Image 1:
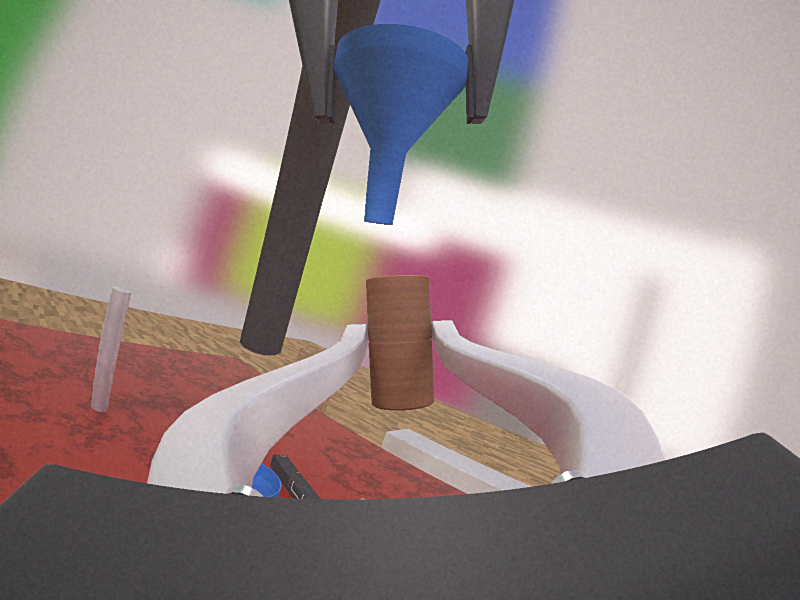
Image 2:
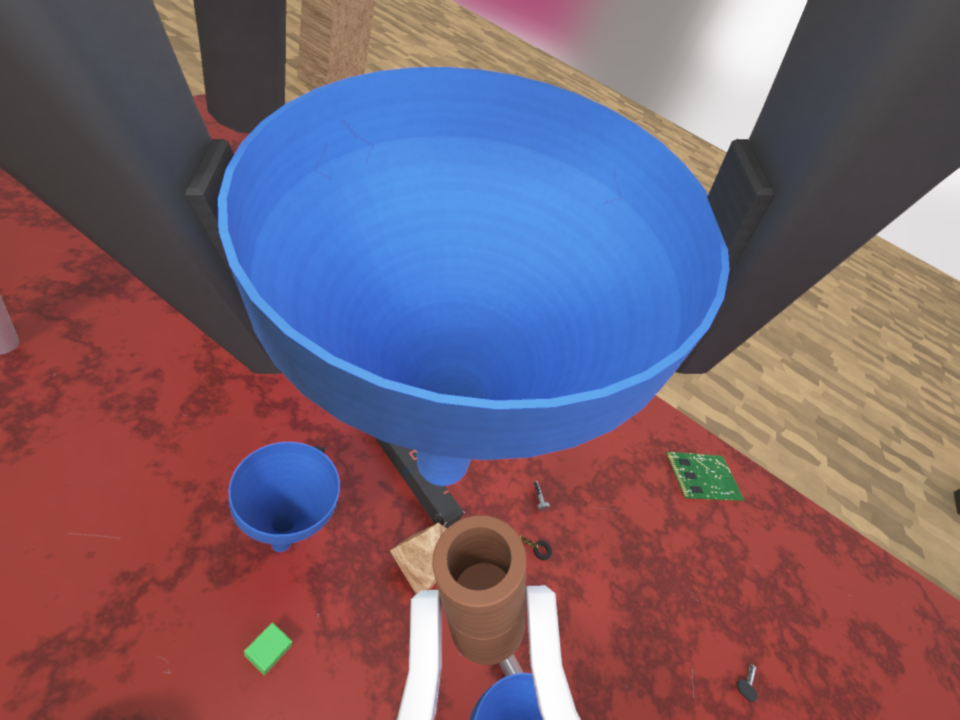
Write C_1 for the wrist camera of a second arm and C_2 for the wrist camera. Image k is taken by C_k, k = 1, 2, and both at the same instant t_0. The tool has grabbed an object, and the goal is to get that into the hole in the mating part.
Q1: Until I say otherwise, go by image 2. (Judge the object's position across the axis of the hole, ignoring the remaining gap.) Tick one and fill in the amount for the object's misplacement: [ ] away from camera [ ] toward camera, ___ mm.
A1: Away from camera, 12.8 mm
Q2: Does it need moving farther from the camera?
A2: No.
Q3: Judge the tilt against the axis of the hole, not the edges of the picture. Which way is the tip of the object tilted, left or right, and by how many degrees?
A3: Left, 8 degrees
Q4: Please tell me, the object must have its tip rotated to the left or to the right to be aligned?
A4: To the right.
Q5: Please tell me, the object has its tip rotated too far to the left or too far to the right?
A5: Too far to the left.
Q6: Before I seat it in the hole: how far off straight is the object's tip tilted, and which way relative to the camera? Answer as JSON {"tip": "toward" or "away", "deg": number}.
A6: {"tip": "away", "deg": 12}
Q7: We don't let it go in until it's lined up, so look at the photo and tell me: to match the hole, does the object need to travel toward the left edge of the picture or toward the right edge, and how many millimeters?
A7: Toward the right edge, 4.8 mm
